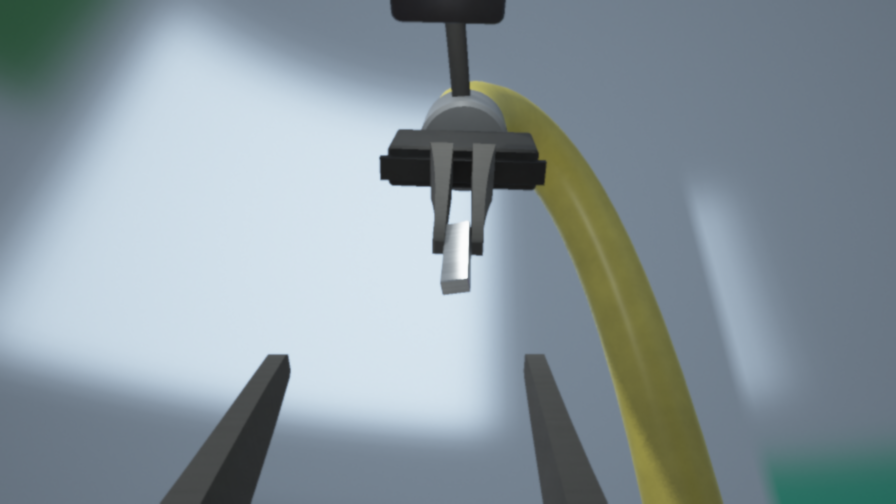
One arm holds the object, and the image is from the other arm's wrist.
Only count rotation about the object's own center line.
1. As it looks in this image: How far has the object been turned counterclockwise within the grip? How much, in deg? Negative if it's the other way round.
11.1
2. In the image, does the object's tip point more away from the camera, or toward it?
toward
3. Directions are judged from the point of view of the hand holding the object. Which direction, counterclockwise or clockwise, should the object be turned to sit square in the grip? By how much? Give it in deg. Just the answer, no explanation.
counterclockwise, 11.1 deg
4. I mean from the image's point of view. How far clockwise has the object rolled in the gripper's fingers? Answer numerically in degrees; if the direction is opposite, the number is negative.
-11.1
